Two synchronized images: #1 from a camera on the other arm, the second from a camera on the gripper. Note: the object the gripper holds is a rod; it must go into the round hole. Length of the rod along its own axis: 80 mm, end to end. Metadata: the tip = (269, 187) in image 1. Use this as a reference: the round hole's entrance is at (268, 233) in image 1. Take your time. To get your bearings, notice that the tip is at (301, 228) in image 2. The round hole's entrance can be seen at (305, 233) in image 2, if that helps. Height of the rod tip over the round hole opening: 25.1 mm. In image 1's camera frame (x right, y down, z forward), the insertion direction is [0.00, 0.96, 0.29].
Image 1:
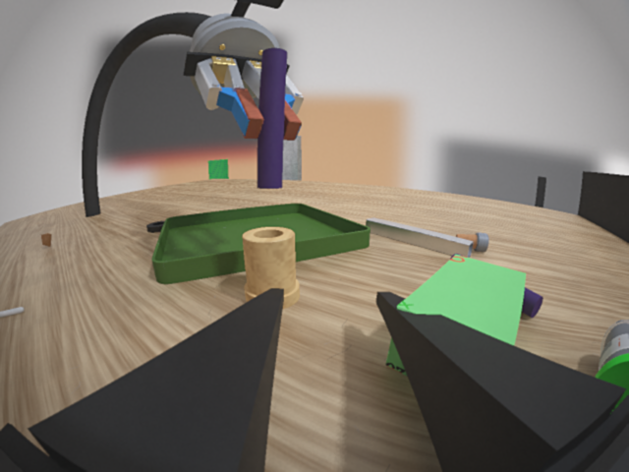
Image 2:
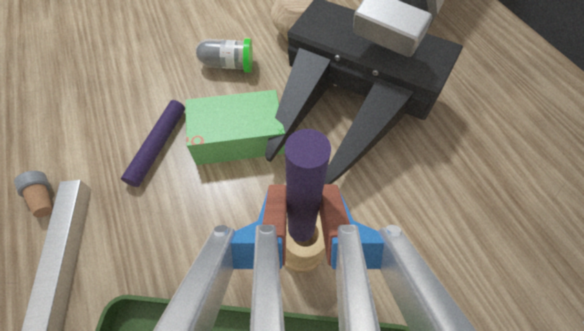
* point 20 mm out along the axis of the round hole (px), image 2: (307, 222)
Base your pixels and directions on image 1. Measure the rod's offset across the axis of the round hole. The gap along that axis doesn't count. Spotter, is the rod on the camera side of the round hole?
No
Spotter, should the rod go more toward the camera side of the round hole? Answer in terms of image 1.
Yes
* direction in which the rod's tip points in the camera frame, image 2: [0.00, 0.49, 0.87]
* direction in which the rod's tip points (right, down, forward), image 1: [-0.03, 0.96, 0.27]
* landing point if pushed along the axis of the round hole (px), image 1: (271, 230)
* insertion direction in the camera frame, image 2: [-0.04, 0.49, 0.87]
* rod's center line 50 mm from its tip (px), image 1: (272, 100)
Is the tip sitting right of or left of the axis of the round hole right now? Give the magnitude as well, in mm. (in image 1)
right, 1.8 mm
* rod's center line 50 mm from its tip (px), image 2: (304, 188)
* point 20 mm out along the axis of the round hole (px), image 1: (266, 198)
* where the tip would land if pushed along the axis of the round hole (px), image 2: (298, 241)
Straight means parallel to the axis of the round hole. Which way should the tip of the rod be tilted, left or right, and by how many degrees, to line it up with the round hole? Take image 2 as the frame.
Left, 2 degrees
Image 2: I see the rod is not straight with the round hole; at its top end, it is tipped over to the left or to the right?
It is tipped to the left.
